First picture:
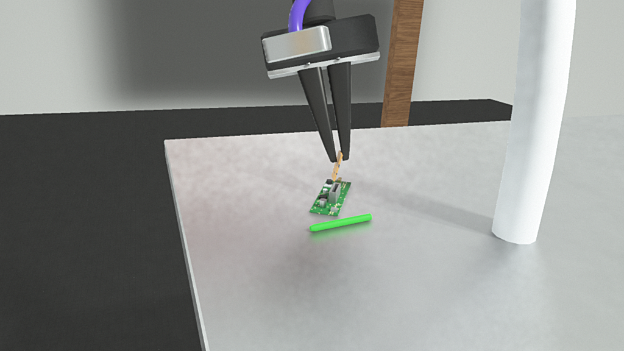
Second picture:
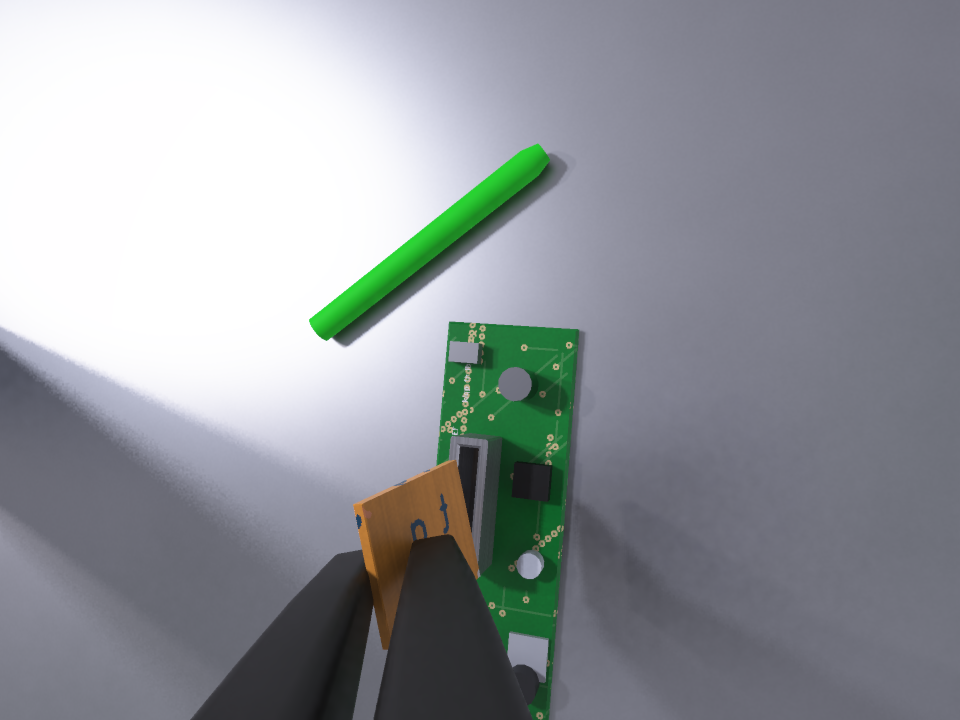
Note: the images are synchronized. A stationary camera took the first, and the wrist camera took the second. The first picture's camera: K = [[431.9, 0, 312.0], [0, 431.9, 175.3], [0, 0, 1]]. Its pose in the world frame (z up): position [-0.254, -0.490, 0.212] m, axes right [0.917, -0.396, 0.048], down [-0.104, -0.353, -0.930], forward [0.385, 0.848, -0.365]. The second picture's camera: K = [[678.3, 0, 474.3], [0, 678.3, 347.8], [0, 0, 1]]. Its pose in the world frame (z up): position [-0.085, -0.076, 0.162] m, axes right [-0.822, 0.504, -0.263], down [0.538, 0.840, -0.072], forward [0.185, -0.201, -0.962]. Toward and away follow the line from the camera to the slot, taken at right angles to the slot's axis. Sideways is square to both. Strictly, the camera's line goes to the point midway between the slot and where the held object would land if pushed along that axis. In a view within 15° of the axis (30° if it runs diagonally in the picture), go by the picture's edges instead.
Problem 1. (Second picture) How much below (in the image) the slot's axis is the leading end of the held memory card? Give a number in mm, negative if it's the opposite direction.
2.0
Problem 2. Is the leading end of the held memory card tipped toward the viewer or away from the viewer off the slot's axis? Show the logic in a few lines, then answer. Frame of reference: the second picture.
If it were straight, the held memory card would be seen about 19° from end-on
It's seen about 33° from end-on
Its back end leans 33 - 19 = 14° away from the viewer, so its leading end points toward the viewer
Answer: toward
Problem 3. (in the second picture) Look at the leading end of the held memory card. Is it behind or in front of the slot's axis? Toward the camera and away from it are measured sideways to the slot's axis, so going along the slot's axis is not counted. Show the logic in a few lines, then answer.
The second picture: leading end at (464, 517), slot at (463, 507)
The first picture: leading end at (333, 178), slot at (335, 187)
Let g be the gap along the axis, d the offset away from the second picture's camera, and s the offset downward in the second picture
s ≈ 2.0 mm
In the second picture it looks 0.9 mm out along the axis: 0.32 g + 0.95 d - 0.02 s = 0.9
In the first picture it looks 10.2 mm out along the axis: 0.92 g + 0.17 d + 0.35 s = 10.2
Solving: g = 10.8 mm, d = -2.7 mm
Answer: in front
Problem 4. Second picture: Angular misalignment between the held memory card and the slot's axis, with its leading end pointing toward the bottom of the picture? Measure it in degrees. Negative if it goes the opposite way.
-1
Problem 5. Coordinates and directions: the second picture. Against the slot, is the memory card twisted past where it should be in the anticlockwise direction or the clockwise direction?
anticlockwise
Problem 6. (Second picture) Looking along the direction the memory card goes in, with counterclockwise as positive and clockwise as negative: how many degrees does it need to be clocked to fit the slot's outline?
-15°
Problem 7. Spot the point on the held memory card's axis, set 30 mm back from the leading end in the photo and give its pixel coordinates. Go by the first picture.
(340, 154)
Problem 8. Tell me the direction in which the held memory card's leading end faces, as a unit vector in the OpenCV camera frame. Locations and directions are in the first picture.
[-0.27, 0.93, 0.24]
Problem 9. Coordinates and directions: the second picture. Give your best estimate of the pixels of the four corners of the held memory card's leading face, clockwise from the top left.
(447, 460), (456, 459), (480, 575), (471, 576)
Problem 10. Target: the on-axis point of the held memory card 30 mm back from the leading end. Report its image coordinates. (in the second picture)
(379, 572)
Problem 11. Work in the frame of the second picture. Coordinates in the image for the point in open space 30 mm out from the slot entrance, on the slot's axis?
(416, 533)
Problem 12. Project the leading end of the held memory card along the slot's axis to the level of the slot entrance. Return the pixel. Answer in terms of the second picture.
(478, 509)
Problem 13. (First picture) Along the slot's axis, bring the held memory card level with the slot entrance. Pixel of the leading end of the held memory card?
(332, 187)
